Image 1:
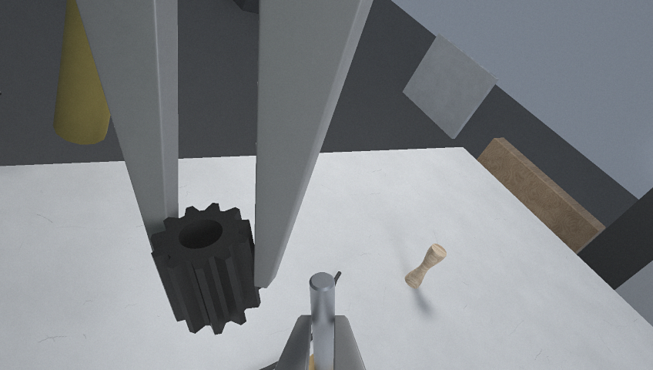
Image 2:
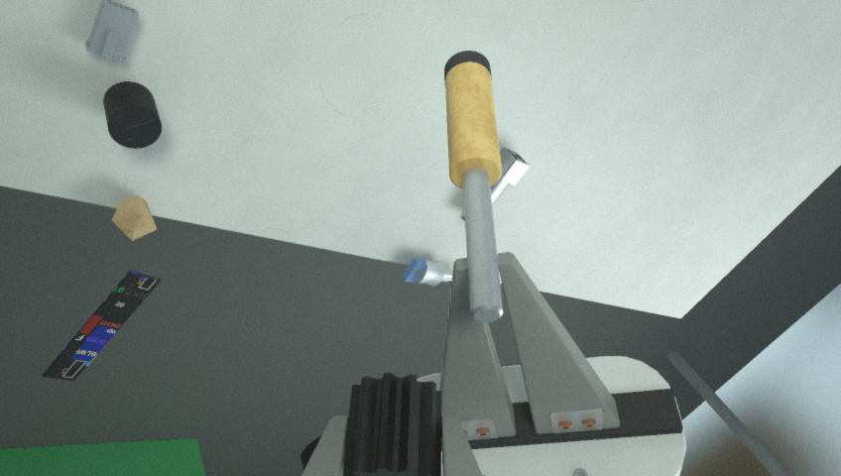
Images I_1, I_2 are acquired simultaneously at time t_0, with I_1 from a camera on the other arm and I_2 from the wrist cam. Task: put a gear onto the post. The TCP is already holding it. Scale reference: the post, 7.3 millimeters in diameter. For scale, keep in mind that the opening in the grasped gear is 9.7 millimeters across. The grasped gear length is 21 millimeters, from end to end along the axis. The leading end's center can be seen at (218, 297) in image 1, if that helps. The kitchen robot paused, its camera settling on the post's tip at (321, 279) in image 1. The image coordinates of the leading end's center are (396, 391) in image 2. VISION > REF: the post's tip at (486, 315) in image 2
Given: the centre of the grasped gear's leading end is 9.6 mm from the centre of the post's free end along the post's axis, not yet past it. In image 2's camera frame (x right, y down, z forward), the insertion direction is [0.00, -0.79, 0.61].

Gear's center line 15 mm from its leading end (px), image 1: (206, 254)
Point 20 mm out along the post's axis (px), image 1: (320, 227)
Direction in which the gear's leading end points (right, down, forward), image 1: [0.05, 0.81, 0.59]
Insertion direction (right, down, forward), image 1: [0.02, 0.81, 0.59]
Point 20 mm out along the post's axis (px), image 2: (493, 400)
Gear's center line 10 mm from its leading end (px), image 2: (394, 432)
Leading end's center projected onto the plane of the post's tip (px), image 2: (397, 355)
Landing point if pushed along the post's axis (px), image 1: (224, 321)

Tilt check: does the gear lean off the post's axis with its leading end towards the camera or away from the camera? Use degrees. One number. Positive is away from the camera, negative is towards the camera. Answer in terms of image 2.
0

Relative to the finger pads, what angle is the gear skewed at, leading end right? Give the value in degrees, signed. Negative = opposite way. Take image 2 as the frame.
2

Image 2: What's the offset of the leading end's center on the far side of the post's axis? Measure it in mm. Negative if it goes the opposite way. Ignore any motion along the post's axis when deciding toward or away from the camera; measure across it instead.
19.4

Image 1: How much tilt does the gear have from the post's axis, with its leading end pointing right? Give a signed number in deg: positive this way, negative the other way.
1

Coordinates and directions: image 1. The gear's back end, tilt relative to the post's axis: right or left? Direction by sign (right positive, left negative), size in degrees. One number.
-1
